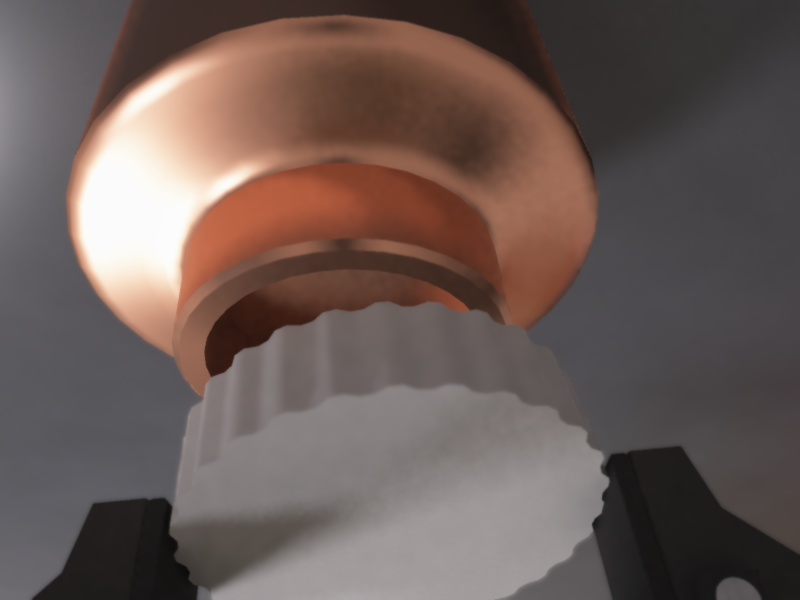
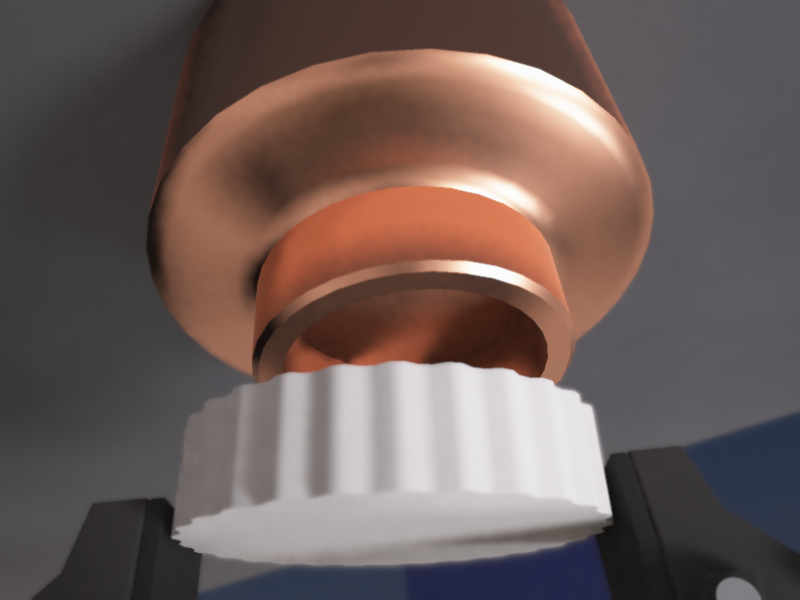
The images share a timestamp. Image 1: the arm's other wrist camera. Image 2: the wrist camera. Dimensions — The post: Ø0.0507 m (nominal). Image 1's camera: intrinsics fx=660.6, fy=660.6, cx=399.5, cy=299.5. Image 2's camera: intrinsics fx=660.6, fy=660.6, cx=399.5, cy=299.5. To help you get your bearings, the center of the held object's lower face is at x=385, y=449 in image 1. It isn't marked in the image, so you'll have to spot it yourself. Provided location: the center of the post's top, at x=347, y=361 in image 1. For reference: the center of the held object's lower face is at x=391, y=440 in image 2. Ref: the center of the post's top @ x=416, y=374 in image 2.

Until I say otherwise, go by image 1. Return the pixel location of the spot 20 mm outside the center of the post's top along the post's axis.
x=352, y=487
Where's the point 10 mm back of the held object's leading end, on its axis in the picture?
x=393, y=510
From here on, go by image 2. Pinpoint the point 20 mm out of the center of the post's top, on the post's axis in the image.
x=430, y=496
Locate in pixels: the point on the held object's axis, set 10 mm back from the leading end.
x=393, y=513
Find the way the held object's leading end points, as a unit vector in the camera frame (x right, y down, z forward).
[-0.04, -0.88, 0.48]
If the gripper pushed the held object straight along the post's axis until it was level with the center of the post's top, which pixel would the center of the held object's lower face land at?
x=385, y=363
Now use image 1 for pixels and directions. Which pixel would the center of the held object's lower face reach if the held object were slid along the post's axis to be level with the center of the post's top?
x=379, y=372
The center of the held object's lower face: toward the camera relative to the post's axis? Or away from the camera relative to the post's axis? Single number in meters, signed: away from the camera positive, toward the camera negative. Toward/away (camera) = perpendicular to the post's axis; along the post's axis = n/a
0.0037
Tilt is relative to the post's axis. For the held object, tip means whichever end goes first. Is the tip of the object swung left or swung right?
It's swung left.
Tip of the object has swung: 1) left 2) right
1
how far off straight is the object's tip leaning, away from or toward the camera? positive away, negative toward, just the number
+11°
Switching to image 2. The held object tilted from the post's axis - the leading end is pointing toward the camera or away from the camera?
toward
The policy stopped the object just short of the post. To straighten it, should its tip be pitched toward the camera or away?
Its tip should be pitched away from the camera.
